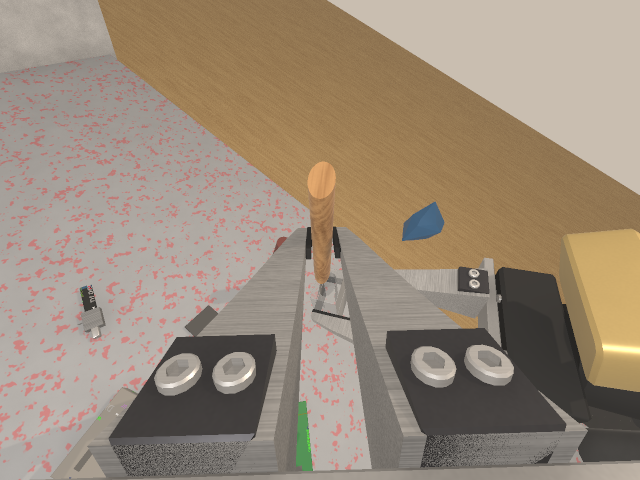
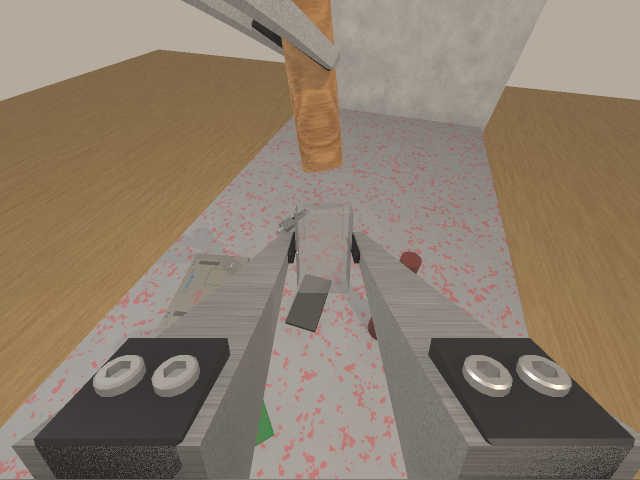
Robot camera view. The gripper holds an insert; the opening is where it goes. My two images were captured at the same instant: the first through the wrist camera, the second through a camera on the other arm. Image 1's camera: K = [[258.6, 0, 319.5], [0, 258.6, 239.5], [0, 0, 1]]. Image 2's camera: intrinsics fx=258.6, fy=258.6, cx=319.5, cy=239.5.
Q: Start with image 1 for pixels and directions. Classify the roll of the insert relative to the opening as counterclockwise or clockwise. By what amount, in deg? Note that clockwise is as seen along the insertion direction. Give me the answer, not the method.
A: 12 deg counterclockwise

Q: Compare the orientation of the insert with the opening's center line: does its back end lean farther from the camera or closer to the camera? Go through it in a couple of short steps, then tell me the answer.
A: If it were straight, the insert would be seen about 34° from end-on
It's seen about 24° from end-on
Its back end leans 34 - 24 = 10° closer to the camera, so its tip points farther from the camera
Answer: closer

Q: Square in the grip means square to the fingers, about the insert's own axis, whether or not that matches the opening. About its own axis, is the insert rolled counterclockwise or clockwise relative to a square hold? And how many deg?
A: 7 deg clockwise

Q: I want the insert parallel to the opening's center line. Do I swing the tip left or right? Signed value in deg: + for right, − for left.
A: +4

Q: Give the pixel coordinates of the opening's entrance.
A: [327, 284]

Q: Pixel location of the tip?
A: [322, 270]

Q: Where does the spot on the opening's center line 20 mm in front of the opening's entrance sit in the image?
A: [325, 267]

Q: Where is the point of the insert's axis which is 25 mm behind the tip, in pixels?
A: [322, 252]

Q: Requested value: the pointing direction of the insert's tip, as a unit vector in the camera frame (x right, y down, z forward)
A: [0.01, 0.51, 0.86]

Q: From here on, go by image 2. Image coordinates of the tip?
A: [322, 167]

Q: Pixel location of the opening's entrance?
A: [323, 205]

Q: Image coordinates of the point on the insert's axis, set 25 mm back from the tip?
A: [315, 104]

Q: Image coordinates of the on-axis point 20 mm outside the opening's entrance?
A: [323, 160]

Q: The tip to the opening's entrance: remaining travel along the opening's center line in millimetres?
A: 16.9 mm

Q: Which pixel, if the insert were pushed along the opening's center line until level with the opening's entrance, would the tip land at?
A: [322, 204]

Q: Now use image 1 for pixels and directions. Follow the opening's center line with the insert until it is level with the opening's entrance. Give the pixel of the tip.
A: [324, 283]
